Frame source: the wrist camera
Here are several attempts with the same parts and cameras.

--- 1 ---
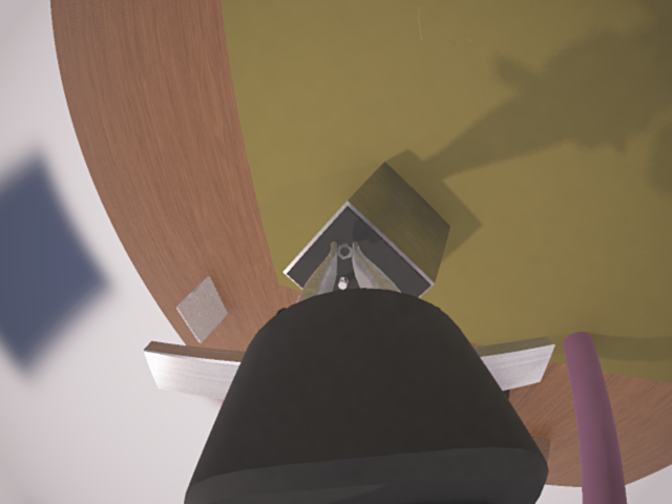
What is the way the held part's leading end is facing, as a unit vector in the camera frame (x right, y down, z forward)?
[0.00, -0.28, 0.96]

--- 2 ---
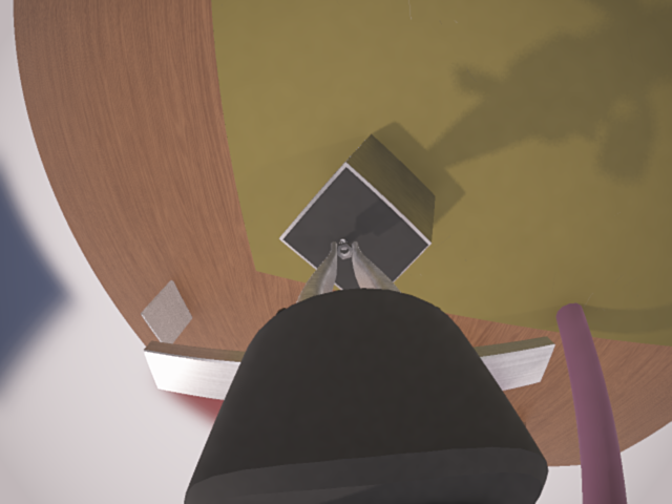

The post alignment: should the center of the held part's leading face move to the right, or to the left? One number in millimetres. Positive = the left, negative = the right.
0.0

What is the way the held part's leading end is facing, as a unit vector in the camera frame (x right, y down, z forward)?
[0.00, -0.28, 0.96]

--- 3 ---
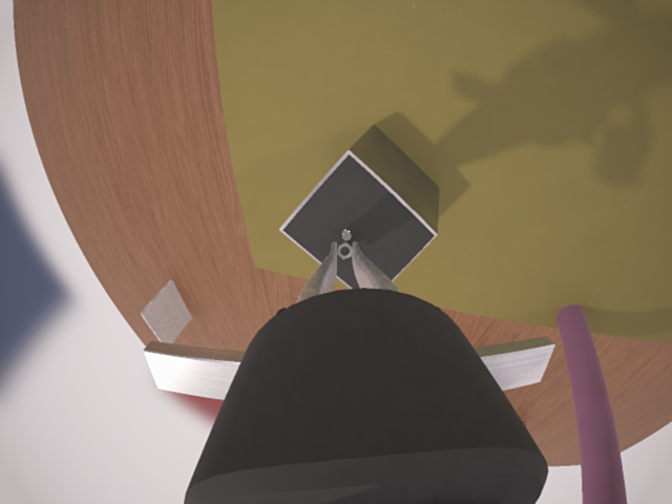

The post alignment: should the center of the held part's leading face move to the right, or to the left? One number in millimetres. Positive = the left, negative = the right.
-1.8

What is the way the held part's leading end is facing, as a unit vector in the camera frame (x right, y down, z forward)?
[-0.06, -0.19, 0.98]

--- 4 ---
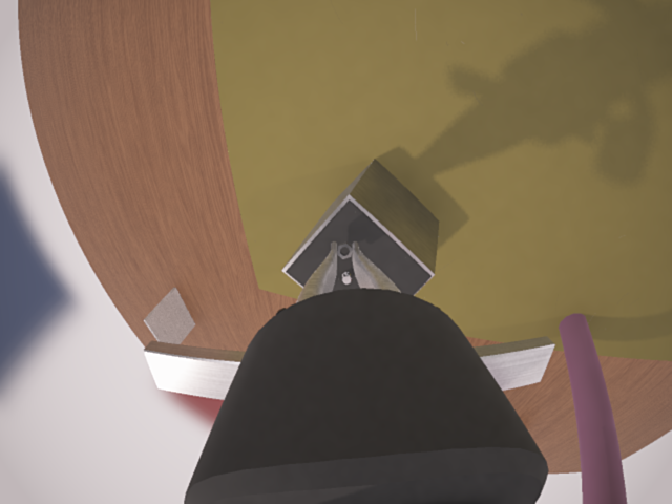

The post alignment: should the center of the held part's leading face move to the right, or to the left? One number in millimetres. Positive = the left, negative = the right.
-0.3

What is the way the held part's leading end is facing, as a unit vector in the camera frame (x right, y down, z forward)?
[0.01, -0.26, 0.96]
